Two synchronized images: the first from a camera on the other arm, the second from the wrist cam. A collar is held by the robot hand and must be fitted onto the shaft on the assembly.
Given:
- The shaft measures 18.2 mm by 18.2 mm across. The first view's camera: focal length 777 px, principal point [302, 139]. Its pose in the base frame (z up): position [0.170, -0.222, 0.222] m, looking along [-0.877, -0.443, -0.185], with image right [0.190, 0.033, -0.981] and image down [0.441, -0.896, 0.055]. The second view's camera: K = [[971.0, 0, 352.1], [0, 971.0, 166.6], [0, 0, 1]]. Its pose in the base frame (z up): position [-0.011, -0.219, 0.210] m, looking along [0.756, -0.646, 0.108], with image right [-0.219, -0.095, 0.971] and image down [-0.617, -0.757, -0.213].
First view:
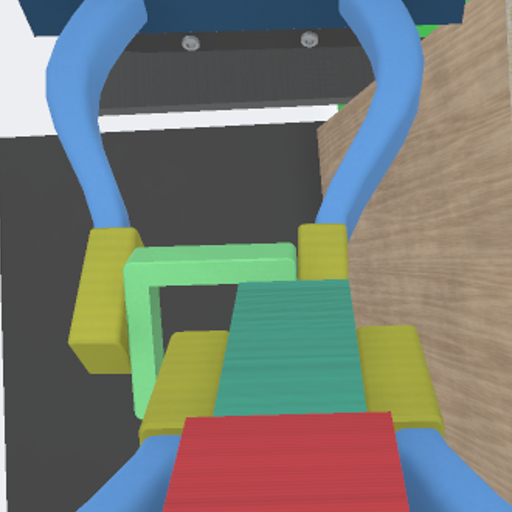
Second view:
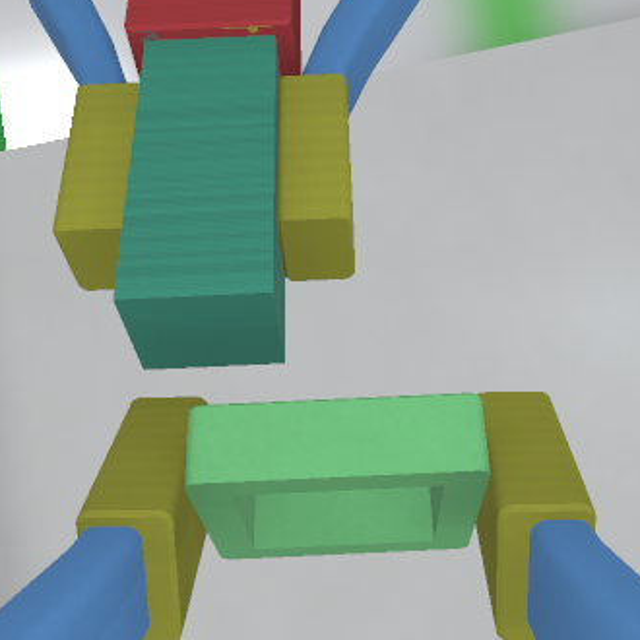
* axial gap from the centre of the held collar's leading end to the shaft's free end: 12.0 mm
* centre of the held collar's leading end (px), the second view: [339, 447]
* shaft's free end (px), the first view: [295, 330]

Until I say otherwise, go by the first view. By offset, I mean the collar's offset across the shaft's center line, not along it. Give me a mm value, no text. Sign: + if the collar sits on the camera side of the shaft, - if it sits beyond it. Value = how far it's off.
-10.5

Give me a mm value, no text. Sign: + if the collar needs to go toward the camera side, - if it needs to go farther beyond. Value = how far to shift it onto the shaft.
10.5
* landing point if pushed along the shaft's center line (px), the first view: [205, 375]
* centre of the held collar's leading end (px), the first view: [213, 341]
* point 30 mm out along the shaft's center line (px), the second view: [189, 596]

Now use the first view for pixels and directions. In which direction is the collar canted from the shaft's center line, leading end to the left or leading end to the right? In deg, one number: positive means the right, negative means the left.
0
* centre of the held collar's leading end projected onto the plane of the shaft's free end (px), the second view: [336, 357]
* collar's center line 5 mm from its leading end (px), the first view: [216, 329]
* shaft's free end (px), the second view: [204, 333]
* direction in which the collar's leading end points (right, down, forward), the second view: [-0.04, -0.82, 0.57]

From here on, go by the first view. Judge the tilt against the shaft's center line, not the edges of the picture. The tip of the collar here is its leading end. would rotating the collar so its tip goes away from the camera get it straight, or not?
yes

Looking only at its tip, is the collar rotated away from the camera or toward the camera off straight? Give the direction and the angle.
Toward the camera, 2°

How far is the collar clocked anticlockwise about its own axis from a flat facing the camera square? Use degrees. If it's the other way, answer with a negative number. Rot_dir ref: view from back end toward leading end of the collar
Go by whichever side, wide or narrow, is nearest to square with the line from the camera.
-16
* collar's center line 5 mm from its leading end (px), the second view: [340, 489]
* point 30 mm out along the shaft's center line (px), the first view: [297, 261]

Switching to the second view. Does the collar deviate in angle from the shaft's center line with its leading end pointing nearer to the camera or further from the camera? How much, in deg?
nearer, 2 deg

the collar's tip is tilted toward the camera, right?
yes
